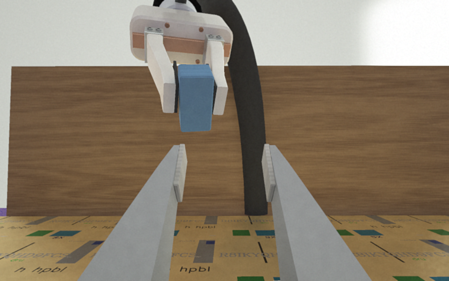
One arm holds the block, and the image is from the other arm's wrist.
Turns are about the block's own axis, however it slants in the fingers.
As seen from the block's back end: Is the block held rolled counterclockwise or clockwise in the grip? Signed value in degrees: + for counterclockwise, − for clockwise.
-5
